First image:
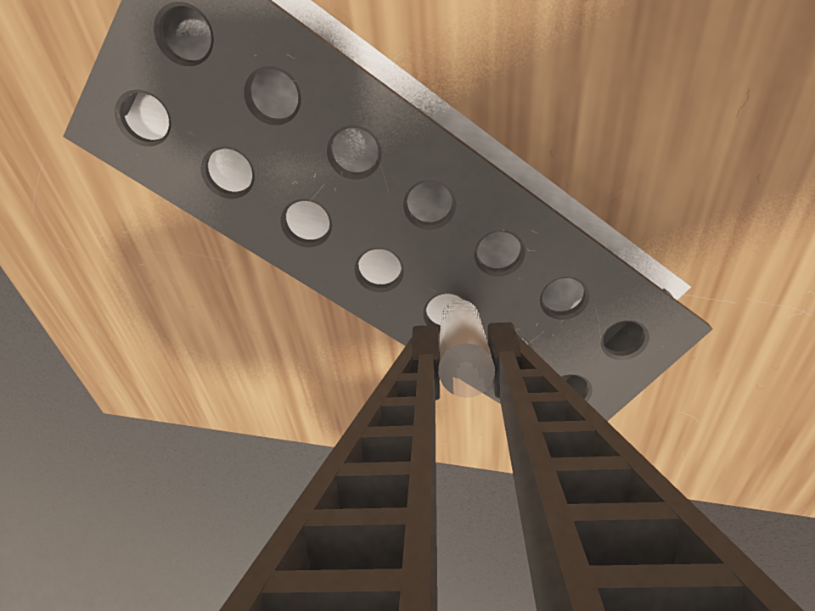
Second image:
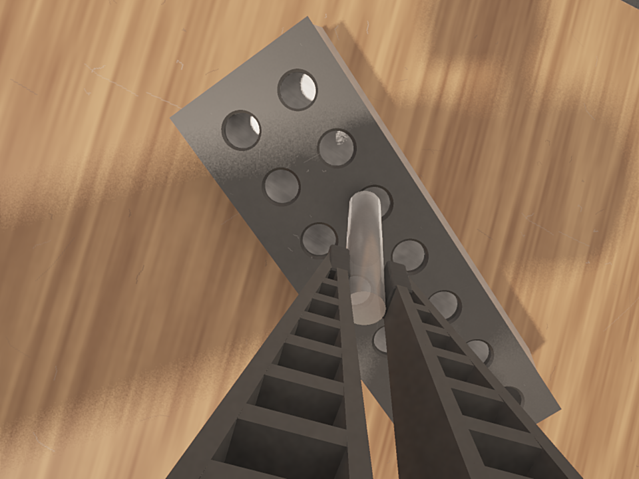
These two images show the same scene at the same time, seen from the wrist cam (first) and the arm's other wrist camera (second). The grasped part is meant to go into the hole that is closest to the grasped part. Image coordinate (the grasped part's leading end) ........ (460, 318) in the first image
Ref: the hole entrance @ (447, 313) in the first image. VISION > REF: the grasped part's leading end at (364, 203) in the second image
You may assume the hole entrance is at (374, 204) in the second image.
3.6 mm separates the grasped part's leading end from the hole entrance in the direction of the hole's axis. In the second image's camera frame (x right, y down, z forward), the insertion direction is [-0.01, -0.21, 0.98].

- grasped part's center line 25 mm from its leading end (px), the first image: (462, 335)
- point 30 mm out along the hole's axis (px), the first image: (449, 370)
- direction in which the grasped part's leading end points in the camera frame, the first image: [0.06, -0.15, 0.99]
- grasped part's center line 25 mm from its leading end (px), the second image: (364, 239)
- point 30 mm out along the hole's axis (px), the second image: (384, 217)
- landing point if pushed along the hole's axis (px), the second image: (363, 202)
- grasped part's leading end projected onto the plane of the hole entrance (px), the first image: (459, 312)

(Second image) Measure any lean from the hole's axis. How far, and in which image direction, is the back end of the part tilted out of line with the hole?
5° to the left

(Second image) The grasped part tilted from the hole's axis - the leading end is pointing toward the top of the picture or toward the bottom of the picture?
up

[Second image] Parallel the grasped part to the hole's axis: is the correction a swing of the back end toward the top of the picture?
yes

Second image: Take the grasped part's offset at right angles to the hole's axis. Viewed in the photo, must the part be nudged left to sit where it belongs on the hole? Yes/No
No

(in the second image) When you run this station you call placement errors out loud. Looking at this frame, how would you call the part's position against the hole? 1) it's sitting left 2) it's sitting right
1

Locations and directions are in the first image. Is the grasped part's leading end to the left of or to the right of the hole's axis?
right

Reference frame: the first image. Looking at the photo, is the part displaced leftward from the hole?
No
